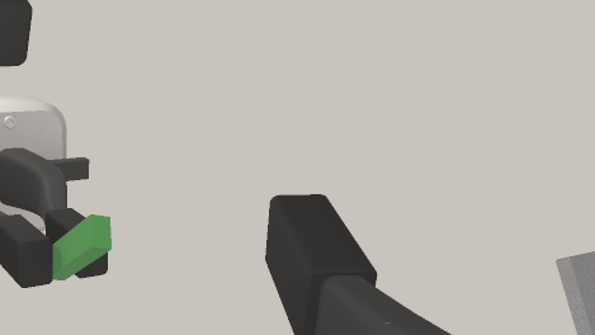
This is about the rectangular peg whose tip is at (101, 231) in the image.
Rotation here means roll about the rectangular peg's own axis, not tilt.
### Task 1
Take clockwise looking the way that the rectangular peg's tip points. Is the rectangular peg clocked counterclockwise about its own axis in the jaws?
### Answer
Yes

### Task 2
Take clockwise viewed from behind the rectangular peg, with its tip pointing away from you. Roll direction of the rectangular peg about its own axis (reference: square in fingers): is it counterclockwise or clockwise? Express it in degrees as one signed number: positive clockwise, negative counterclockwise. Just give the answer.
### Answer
-12.6
